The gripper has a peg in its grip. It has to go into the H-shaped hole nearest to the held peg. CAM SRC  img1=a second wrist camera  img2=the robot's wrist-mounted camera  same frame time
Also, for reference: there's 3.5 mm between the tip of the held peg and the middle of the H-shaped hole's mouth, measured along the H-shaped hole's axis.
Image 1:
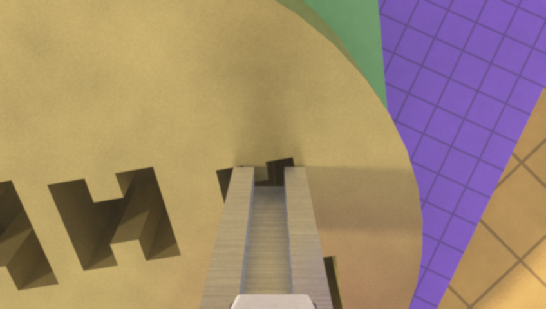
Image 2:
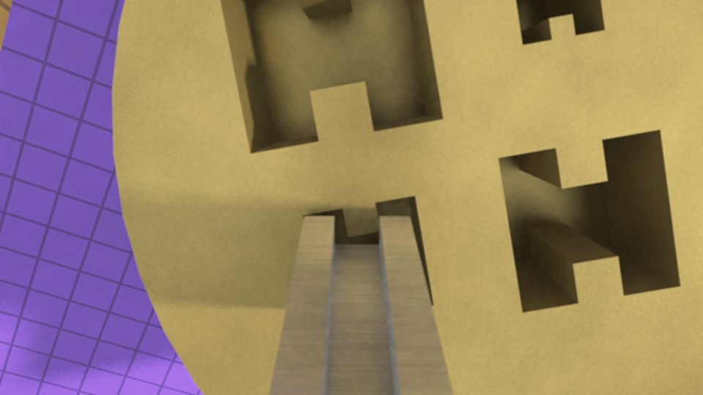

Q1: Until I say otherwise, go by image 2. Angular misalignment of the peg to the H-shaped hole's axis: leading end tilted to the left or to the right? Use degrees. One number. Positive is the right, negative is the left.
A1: -1
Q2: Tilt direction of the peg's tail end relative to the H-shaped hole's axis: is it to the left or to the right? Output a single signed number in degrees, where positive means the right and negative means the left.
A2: 1
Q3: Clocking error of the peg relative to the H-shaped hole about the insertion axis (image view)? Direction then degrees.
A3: CW 10 deg
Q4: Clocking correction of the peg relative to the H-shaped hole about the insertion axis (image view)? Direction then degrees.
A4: CCW 10 deg
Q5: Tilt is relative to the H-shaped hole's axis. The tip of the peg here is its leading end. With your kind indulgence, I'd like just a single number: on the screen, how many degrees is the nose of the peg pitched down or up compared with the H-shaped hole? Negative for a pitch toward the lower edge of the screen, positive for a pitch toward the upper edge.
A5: +9°
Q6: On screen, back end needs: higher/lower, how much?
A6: Higher, 9°
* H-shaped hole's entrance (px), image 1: (261, 197)
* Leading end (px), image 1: (269, 200)
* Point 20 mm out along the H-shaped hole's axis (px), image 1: (261, 225)
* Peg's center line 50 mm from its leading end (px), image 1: (268, 263)
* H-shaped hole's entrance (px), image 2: (368, 260)
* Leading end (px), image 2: (356, 265)
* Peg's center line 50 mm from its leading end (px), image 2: (358, 359)
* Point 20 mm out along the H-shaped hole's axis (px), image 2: (368, 278)
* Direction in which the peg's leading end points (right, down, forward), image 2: [0.00, -0.28, 0.96]
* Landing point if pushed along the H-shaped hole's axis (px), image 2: (357, 262)
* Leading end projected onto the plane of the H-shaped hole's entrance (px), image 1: (269, 195)
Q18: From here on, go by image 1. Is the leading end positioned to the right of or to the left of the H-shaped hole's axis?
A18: Right
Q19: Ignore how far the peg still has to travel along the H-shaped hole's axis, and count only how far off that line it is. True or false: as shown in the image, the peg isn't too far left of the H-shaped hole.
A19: True
